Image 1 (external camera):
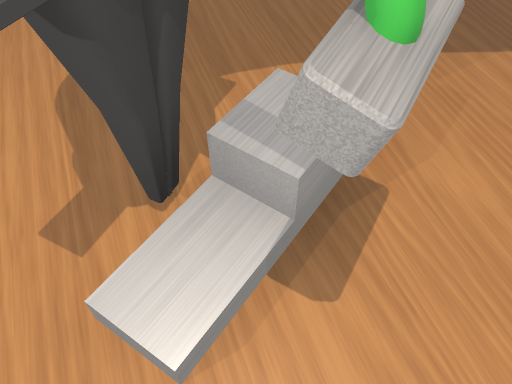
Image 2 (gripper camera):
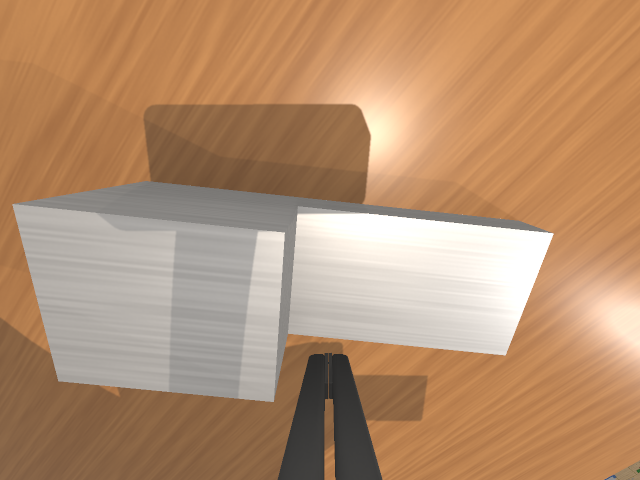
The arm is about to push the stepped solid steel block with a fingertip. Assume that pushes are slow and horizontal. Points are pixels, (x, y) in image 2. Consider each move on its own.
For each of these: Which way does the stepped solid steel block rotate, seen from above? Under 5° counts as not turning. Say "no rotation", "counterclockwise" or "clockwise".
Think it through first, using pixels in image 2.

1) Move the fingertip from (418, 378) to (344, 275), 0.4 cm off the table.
Center of mass: (276, 275)
Looking along the push, its line passes 1.6 cm right of the center of mass.
Pushing on the right turns it counterclockwise.
Answer: counterclockwise

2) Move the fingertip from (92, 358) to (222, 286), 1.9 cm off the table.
Center of mass: (276, 275)
Looking along the push, its line passes 0.6 cm left of the center of mass.
Pushing on the left turns it clockwise.
Answer: clockwise

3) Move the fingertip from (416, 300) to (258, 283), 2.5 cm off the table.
Center of mass: (276, 275)
The line of the push goes through the center of mass.
That leaves almost no lever to turn it.
Answer: no rotation

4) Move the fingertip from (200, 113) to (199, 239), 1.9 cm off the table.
Center of mass: (276, 275)
Looking along the push, its line passes 2.6 cm right of the center of mass.
Pushing on the right turns it counterclockwise.
Answer: counterclockwise

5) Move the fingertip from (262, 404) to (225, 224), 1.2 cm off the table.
Center of mass: (276, 275)
Looking along the push, its line passes 1.6 cm left of the center of mass.
Pushing on the left turns it clockwise.
Answer: clockwise

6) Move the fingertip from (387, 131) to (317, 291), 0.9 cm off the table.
Center of mass: (276, 275)
Looking along the push, its line passes 1.7 cm left of the center of mass.
Pushing on the left turns it clockwise.
Answer: clockwise
